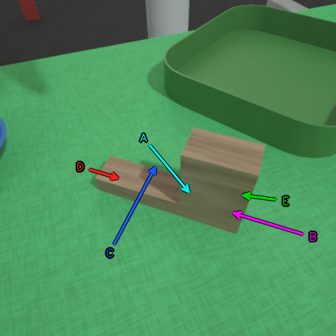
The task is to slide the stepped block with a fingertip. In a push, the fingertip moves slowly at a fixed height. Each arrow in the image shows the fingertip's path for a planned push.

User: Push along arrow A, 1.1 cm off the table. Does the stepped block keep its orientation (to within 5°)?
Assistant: No
